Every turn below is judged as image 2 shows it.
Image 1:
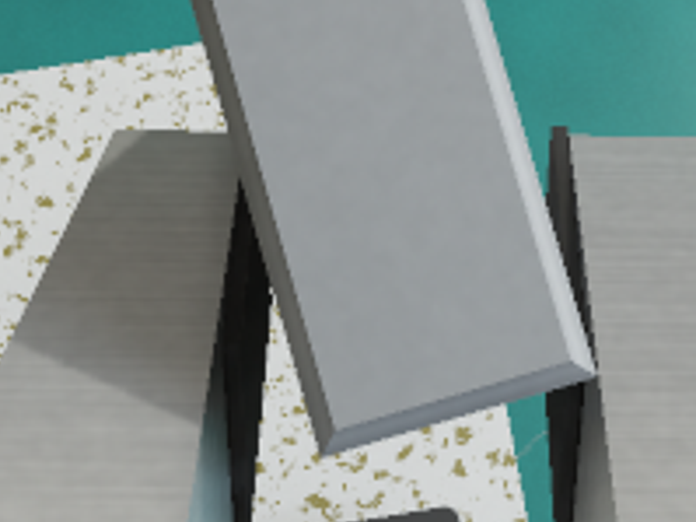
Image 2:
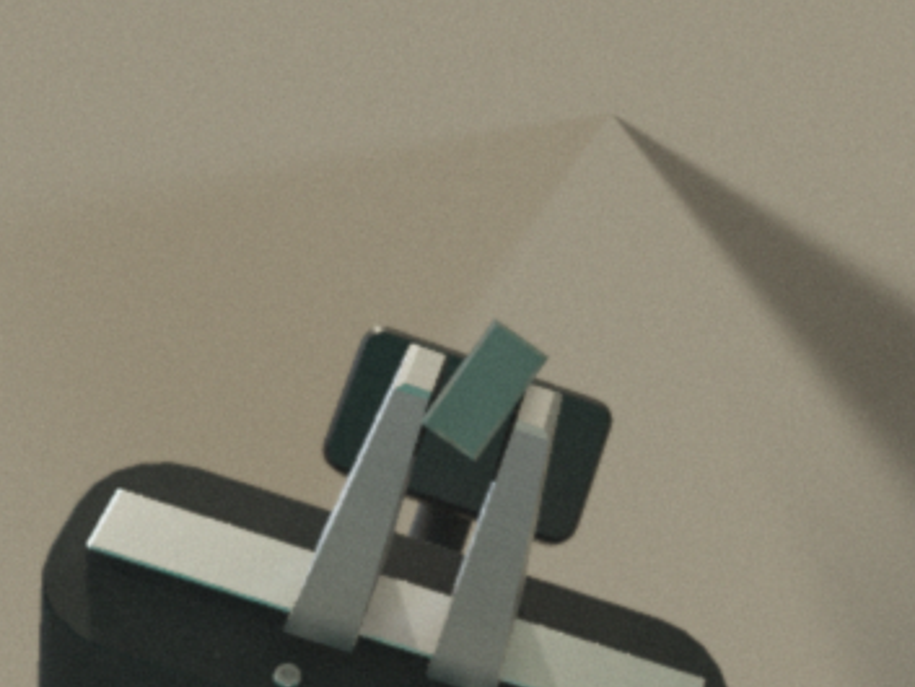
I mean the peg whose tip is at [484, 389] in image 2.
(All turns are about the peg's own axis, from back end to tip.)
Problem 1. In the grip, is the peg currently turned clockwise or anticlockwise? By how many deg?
16.9° clockwise
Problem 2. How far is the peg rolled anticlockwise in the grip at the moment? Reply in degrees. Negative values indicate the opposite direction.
-16.9
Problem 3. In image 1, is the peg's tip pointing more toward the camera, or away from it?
away
